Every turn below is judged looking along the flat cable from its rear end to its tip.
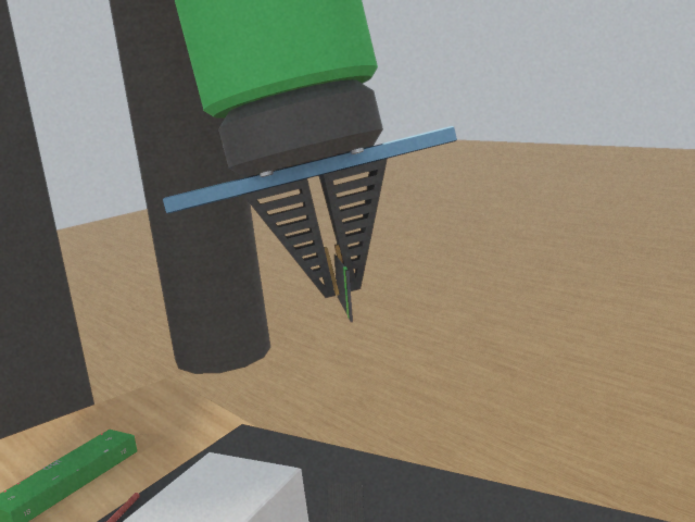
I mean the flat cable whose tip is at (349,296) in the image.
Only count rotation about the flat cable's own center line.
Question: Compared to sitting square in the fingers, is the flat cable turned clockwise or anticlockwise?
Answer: anticlockwise
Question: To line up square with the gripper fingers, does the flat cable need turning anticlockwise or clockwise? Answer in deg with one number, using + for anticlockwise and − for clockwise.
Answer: -9.1
